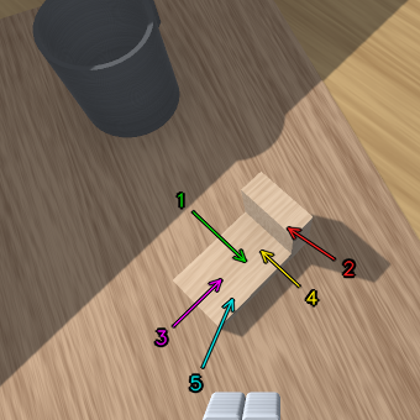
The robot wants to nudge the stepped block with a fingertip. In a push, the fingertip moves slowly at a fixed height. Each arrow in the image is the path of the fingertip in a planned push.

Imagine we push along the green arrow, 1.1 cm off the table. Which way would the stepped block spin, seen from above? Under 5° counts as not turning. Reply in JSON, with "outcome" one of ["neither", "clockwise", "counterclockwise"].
{"outcome": "counterclockwise"}
